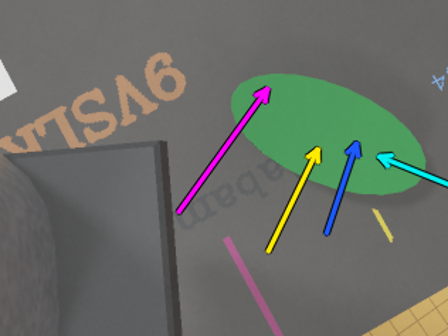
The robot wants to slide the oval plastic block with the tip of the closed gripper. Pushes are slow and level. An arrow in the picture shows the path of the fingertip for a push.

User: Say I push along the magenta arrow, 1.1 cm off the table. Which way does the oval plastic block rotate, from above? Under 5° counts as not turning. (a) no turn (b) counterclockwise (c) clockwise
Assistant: c
